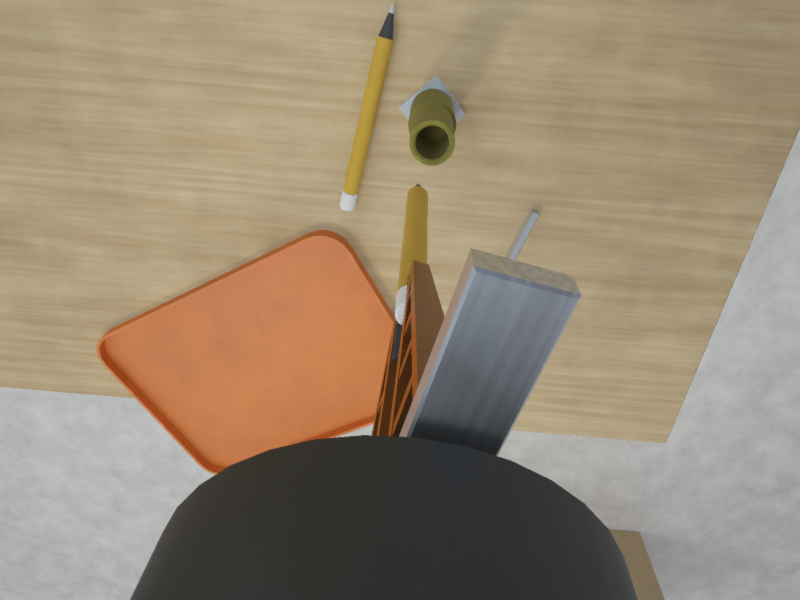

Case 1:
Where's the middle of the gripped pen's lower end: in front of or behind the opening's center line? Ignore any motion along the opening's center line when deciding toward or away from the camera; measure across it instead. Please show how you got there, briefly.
Leading end at (418,184), opening at (432,143)
Gap along the axis ≈ 3.7 mm
Pushed straight in, it lands at (418,181)
Its miss has a component of 39.0 px away from the viewer
Scale that way ≈ 1.88 px/mm
Offset = 39.0 / 1.88 = 20.7 mm
Answer: Behind
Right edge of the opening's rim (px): (449,143)
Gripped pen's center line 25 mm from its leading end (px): (417,201)
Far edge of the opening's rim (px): (431,160)
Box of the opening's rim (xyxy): [415, 126, 449, 160]
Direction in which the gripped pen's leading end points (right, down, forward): [0.05, -0.50, 0.86]
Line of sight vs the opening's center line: 15°
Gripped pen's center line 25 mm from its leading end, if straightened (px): (417,201)
